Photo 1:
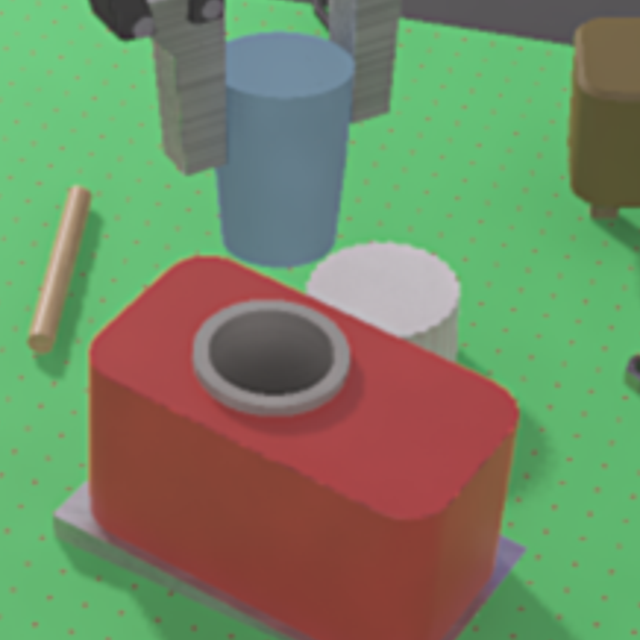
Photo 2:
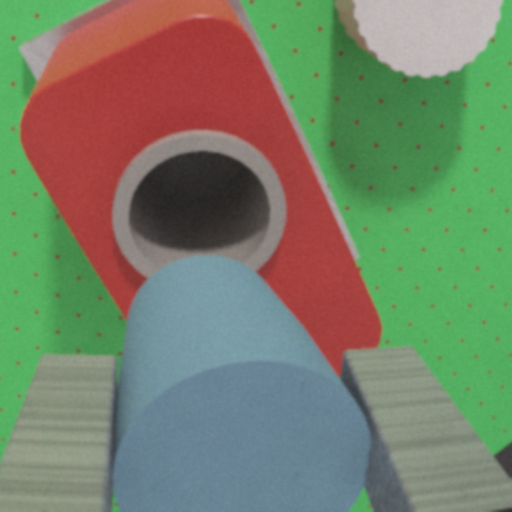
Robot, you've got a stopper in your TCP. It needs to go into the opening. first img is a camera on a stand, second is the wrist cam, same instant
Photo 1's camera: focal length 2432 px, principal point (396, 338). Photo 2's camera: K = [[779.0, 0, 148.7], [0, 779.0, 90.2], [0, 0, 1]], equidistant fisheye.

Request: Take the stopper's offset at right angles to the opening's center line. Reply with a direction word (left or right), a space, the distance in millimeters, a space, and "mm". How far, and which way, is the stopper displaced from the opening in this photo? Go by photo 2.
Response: left 2 mm
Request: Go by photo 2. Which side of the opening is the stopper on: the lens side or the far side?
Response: the far side
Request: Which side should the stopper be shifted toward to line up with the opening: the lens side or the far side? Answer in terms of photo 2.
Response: the lens side
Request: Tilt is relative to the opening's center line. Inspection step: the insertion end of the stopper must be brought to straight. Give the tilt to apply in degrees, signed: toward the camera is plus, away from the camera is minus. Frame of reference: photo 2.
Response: 8°
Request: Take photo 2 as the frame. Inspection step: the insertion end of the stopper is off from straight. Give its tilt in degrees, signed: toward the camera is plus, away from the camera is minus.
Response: -8°
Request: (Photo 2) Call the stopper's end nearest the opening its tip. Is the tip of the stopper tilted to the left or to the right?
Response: The tip is tilted to the left.
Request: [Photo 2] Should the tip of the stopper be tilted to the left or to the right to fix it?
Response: The tip should be tilted to the right.
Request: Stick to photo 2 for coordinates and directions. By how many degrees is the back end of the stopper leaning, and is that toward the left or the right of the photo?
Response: 4°, toward the right.
